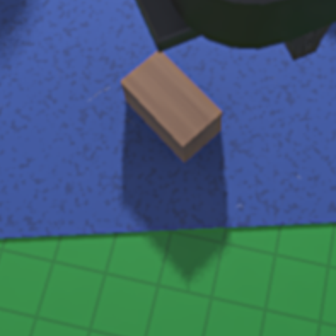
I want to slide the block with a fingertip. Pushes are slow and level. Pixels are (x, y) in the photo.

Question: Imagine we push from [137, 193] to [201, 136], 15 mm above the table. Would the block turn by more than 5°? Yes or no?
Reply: Yes
